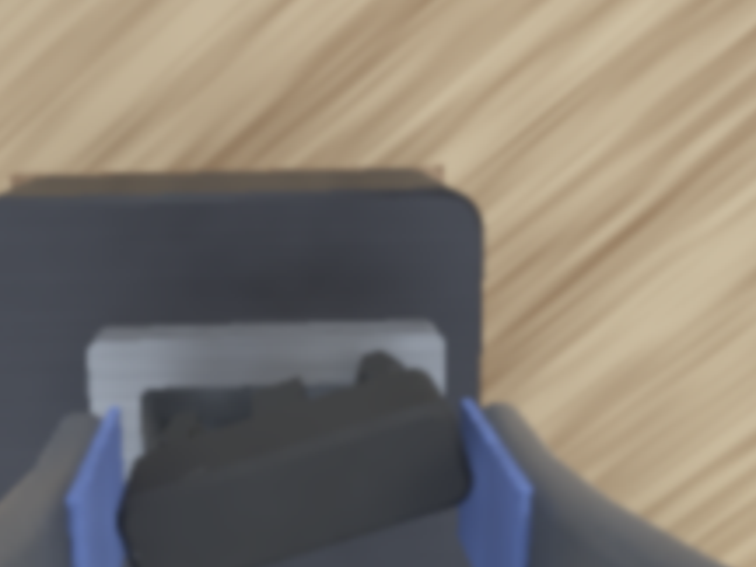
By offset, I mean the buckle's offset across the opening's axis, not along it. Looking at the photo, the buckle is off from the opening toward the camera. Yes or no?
Yes
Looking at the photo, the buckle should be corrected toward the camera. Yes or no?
No
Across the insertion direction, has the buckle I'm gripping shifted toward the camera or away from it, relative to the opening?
It has shifted toward the camera.
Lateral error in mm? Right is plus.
2 mm
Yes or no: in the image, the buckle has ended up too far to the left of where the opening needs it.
No
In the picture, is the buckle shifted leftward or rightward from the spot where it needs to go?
It's shifted rightward.
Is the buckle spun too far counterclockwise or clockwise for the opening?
Counterclockwise
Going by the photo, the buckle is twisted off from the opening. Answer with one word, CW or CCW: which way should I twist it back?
CW
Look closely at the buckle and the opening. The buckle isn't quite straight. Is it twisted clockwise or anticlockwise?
anticlockwise
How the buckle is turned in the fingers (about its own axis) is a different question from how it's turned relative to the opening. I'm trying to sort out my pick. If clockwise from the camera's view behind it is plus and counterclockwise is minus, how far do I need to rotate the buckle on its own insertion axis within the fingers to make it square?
17°
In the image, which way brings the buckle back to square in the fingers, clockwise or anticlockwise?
clockwise
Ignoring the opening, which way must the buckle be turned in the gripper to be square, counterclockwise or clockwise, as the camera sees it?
It must be turned clockwise in the gripper.
